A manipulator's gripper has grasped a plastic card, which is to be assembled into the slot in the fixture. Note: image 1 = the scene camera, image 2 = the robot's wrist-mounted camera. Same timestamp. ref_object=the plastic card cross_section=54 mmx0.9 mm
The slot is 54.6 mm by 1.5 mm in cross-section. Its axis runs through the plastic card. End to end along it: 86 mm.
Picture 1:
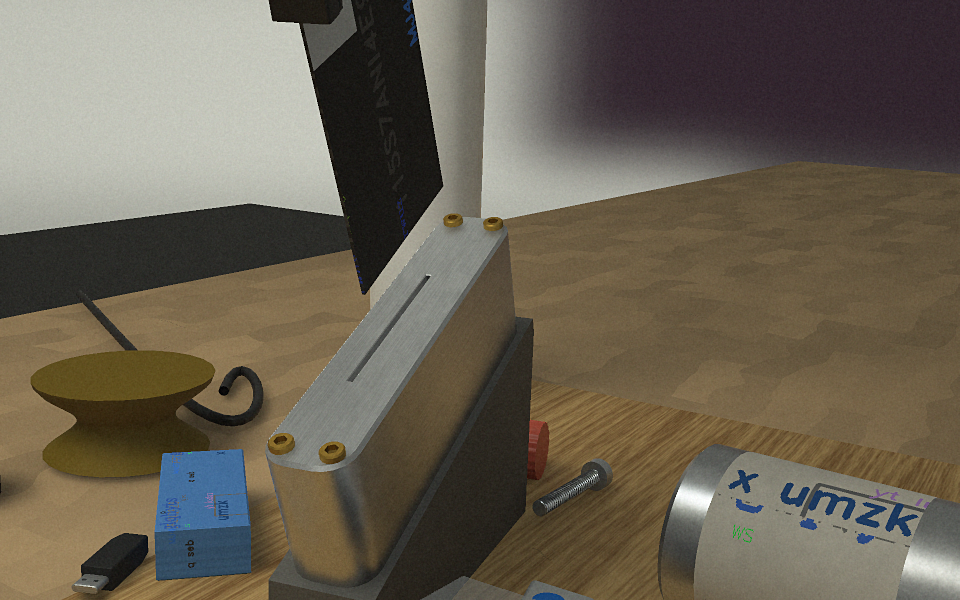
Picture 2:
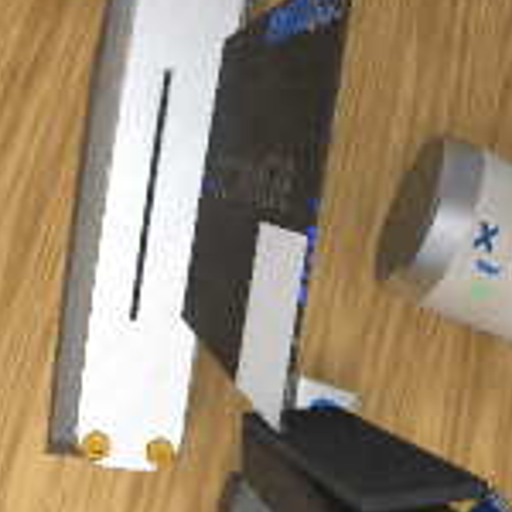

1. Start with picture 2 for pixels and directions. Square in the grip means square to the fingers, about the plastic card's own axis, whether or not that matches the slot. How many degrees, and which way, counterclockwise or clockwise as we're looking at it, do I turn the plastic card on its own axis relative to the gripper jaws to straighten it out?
8.7 degrees counterclockwise

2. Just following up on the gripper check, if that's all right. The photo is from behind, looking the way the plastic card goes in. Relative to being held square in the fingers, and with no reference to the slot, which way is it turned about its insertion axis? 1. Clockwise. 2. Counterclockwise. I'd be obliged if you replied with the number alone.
1

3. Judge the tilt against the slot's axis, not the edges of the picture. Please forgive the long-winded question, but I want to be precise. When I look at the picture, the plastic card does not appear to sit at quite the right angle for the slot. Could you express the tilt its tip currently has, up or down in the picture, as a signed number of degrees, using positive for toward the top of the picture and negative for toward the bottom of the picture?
+3.7°

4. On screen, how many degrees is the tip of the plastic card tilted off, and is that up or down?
3.7°, up

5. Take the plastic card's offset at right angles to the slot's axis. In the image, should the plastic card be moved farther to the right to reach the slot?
No

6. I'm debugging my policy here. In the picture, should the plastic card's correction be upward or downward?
Downward

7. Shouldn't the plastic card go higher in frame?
No
